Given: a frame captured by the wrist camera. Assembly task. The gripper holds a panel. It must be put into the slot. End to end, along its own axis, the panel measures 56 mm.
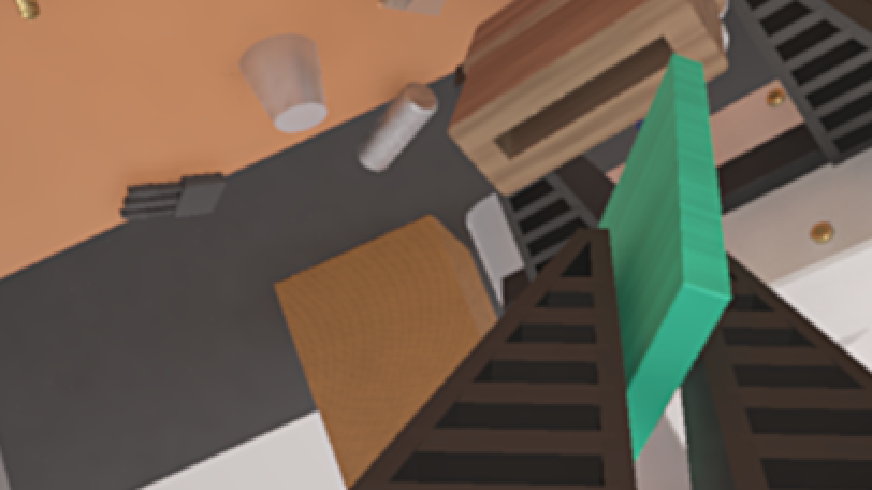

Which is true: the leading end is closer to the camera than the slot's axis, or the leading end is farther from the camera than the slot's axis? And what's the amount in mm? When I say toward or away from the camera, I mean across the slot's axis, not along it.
2 mm farther
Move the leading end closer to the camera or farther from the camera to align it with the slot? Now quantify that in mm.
2 mm closer
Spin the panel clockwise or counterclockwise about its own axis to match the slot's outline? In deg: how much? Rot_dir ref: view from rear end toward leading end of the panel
36° clockwise
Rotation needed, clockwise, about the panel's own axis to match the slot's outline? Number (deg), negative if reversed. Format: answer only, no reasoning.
36
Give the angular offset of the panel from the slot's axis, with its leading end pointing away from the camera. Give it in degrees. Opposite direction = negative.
4
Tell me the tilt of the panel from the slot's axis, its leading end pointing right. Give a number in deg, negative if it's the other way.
1
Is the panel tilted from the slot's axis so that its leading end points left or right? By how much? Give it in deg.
1° right
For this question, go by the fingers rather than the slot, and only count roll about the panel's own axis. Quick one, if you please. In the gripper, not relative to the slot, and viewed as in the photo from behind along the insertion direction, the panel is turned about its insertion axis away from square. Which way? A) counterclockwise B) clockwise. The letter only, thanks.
B
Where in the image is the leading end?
[644, 155]
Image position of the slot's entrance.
[581, 101]
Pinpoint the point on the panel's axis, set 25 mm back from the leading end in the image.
[642, 245]
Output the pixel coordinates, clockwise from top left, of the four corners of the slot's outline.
[491, 140], [662, 35], [679, 59], [509, 160]
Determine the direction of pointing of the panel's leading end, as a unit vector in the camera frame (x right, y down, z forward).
[0.10, -0.58, 0.81]
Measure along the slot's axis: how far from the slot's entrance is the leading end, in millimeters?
12 mm
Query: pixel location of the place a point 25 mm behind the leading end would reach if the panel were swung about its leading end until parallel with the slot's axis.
[644, 256]
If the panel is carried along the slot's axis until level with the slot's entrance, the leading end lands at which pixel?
[644, 117]
